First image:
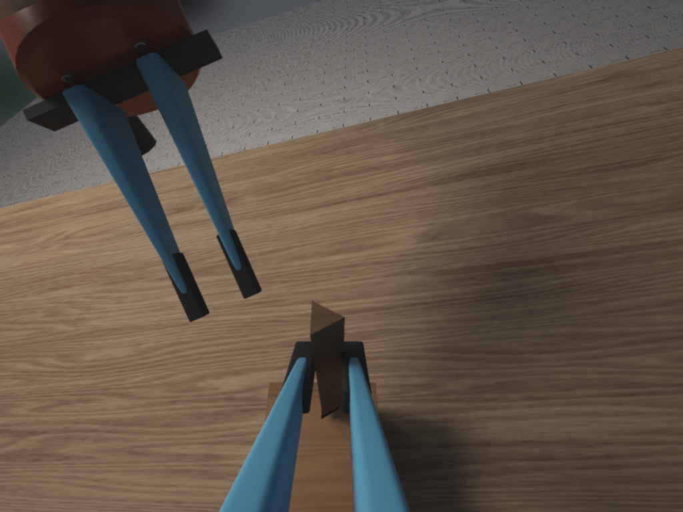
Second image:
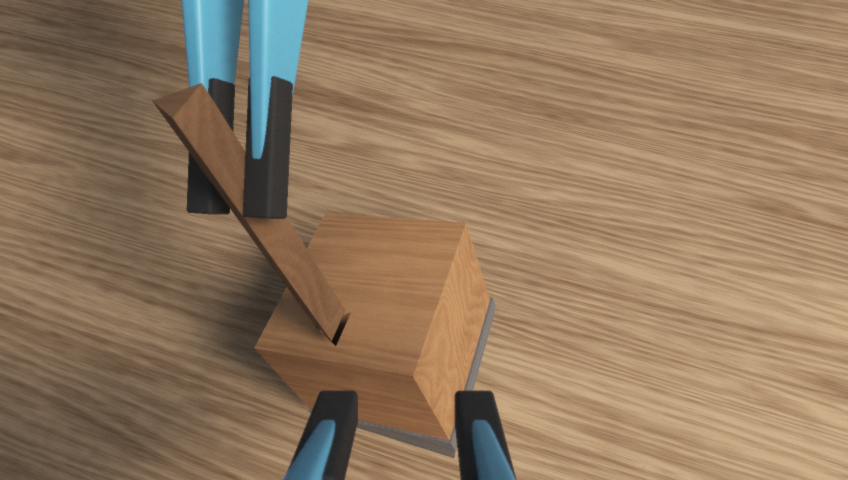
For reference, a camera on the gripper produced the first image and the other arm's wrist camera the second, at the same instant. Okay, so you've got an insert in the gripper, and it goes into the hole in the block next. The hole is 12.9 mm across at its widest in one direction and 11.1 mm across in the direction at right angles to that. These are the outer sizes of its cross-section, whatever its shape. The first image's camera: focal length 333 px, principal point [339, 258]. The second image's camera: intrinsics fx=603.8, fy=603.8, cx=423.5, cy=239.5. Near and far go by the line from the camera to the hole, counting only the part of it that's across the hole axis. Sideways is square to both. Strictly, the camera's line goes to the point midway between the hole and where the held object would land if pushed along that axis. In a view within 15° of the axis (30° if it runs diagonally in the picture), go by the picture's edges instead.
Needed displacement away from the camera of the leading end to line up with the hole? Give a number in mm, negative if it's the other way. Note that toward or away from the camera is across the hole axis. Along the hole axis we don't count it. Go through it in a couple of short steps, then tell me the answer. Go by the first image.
The first image: leading end at [329, 403], hole at [329, 405]
The second image: leading end at [329, 323], hole at [333, 327]
Let g be the gap along the axis, d the offset away from the first image's camera, and s the offset to the right in the first image
s ≈ 0.3 mm
In the first image it looks 0.9 mm out along the axis: 0.26 g + 0.96 d = 0.9
In the second image it looks 1.7 mm out along the axis: 0.64 g - 0.54 d + 0.55 s = 1.7
Solving: g = 2.6 mm, d = 0.2 mm
=> -0.2
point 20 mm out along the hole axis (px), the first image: [327, 393]
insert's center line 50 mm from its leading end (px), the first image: [326, 365]
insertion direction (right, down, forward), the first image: [0.00, 0.63, 0.78]
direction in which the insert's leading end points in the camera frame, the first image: [0.00, 0.63, 0.78]
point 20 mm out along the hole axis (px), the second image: [308, 291]
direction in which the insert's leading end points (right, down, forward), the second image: [0.25, 0.64, 0.73]
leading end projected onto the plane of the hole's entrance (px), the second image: [332, 328]
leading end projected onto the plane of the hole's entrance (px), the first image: [329, 405]
